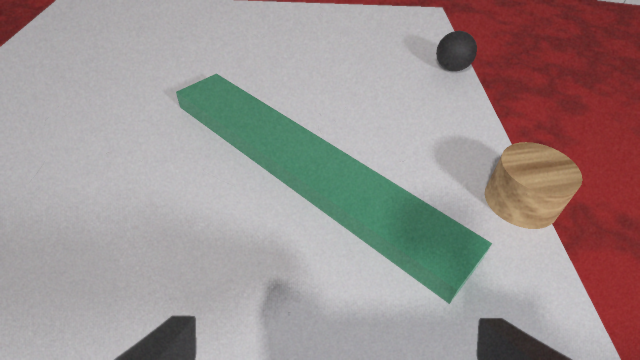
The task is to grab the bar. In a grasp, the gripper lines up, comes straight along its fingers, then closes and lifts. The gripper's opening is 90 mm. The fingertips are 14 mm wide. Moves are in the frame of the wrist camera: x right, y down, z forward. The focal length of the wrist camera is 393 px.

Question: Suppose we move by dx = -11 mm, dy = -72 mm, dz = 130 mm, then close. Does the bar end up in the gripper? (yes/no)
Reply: no

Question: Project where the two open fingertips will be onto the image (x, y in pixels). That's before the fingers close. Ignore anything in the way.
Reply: (242, 144) and (380, 147)

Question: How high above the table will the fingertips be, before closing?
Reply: 19 mm

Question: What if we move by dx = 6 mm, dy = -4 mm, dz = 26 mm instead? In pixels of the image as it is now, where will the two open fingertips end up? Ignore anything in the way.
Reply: (233, 297) and (466, 299)
